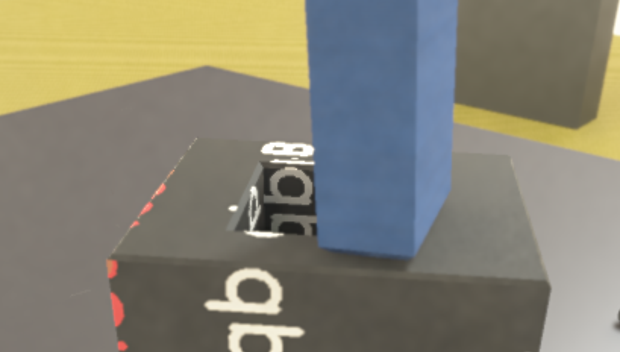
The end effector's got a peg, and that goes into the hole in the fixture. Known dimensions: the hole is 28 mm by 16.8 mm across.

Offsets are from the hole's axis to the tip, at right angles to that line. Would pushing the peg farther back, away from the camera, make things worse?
No
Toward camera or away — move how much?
11.4 mm away from the camera.
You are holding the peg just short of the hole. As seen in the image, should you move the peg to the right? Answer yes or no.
No
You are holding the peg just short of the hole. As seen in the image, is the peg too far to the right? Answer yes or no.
Yes
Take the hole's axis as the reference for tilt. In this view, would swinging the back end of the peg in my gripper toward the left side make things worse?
Yes
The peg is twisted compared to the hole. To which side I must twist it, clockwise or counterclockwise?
Counterclockwise
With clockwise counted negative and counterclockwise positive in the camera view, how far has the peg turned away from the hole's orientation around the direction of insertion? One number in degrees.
-13°
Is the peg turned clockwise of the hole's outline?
Yes.
